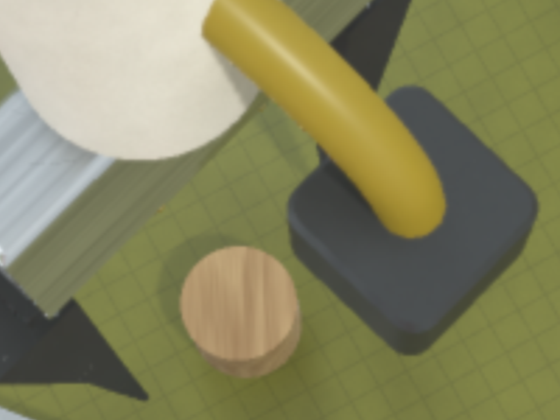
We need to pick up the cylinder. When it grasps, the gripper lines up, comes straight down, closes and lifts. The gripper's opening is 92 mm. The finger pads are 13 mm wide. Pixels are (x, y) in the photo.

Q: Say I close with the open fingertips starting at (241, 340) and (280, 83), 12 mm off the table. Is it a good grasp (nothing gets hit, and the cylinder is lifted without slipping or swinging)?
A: No.
